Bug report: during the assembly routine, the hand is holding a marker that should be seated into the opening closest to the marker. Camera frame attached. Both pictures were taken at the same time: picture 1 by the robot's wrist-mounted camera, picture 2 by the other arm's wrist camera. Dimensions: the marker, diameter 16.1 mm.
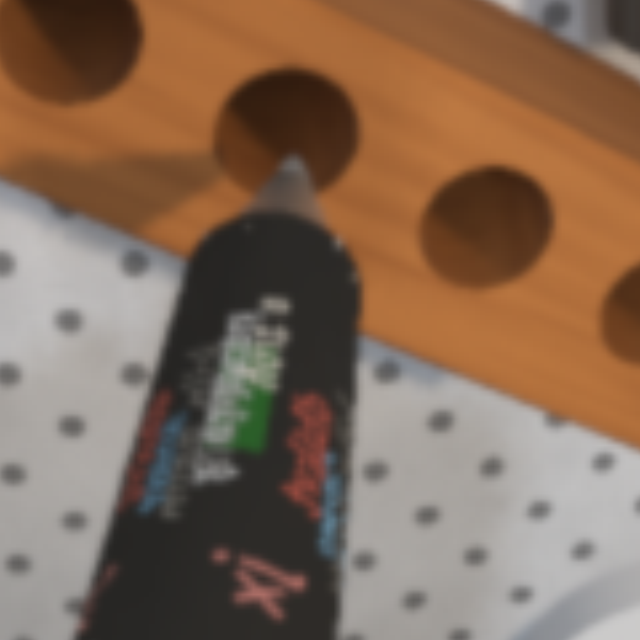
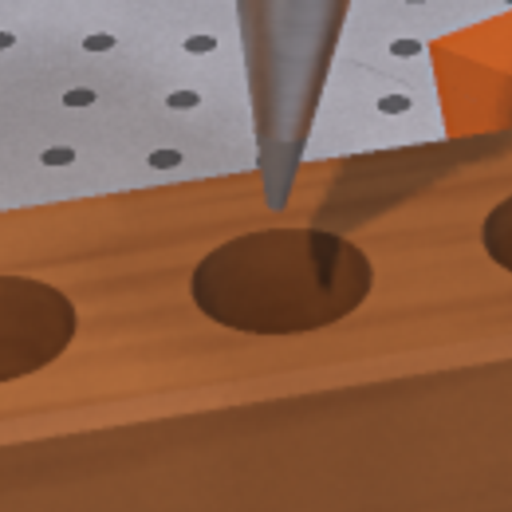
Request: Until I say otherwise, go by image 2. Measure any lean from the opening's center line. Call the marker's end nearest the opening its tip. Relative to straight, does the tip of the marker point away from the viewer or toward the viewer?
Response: toward
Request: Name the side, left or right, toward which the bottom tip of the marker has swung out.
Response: left
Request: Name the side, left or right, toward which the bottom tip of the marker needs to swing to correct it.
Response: right
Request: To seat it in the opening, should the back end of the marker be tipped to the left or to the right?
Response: left
